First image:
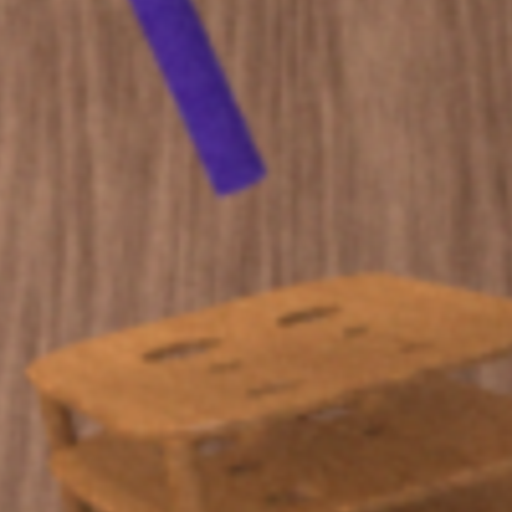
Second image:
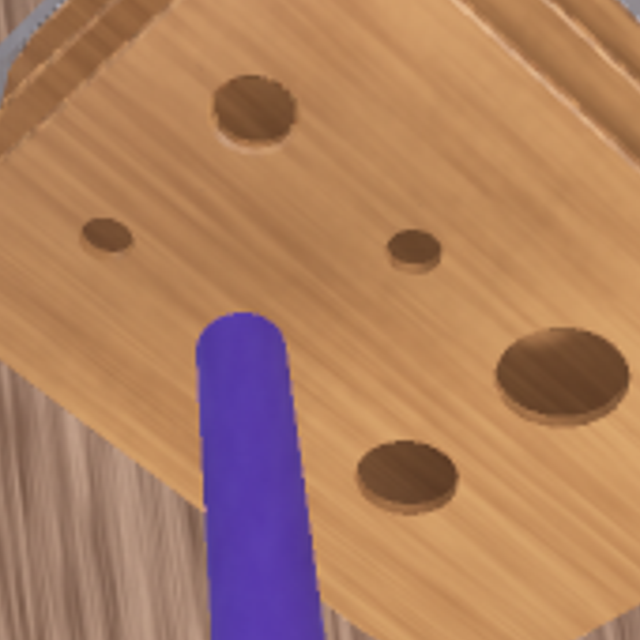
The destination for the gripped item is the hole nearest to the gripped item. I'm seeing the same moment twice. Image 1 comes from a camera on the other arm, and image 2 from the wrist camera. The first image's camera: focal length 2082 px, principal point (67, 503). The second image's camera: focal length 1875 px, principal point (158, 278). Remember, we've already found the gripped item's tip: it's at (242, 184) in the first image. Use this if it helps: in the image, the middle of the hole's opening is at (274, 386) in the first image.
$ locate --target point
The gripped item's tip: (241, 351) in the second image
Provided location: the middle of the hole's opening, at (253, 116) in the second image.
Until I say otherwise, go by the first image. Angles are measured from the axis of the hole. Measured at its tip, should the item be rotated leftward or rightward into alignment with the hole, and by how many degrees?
Leftward, 12°

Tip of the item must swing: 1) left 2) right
1

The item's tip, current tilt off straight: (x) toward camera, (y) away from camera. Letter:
y

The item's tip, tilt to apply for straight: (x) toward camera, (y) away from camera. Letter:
x

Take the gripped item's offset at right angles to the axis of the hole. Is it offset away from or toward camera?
Away
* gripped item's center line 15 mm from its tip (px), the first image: (199, 87)
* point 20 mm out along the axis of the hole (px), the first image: (246, 249)
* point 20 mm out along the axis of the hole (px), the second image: (229, 238)
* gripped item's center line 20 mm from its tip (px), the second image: (253, 486)
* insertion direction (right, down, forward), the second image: [0.15, -0.61, 0.78]
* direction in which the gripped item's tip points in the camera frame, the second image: [-0.01, -0.49, 0.87]
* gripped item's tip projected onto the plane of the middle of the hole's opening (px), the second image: (272, 168)
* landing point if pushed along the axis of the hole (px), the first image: (281, 375)

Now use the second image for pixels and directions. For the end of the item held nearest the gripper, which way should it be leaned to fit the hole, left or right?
left
